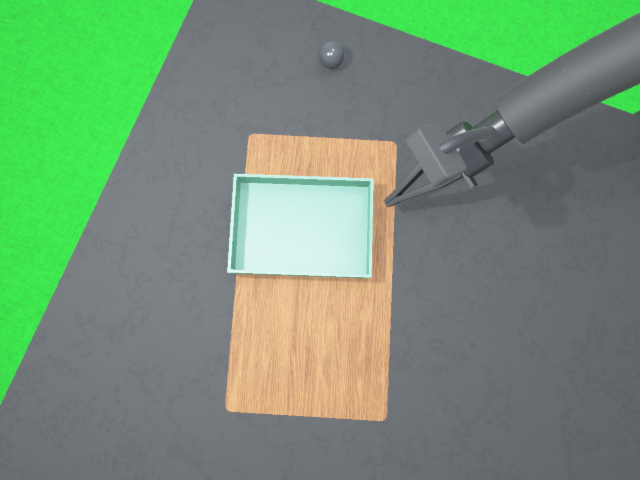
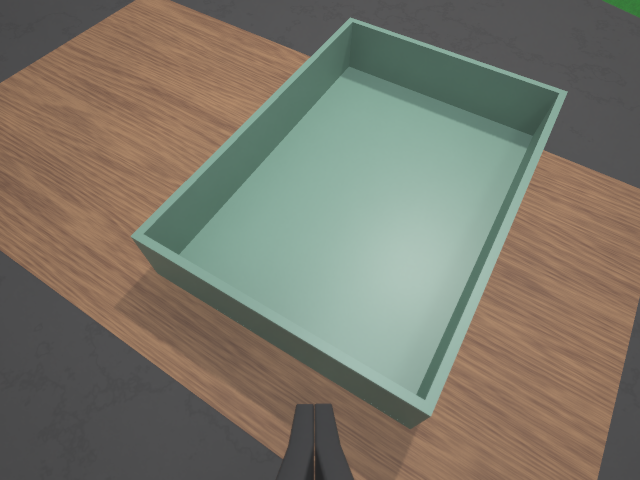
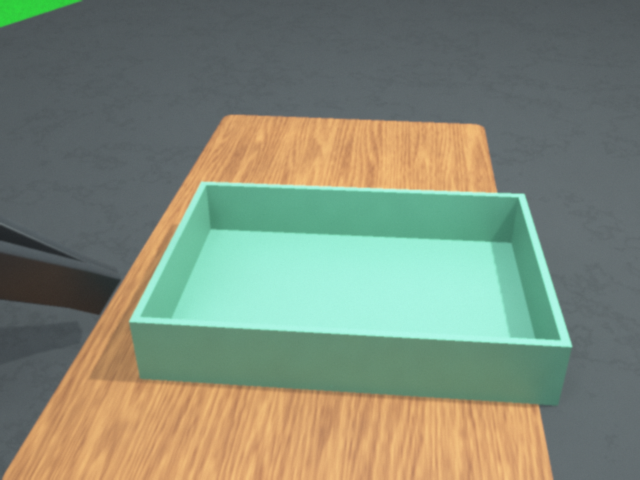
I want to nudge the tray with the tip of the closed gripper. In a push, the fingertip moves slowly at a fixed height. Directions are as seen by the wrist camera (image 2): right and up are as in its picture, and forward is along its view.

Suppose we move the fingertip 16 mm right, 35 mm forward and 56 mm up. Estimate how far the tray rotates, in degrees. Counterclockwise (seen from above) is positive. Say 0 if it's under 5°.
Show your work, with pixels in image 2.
The push goes from (314, 429) to (349, 270).
In image 2, it goes mostly up.
The center of mass is at (371, 186). Projected to the push's height, it's at (375, 165).
The push's line passes through the center of mass.
Pushing up, through the center of mass, slides it with almost no turn.
Answer: 0
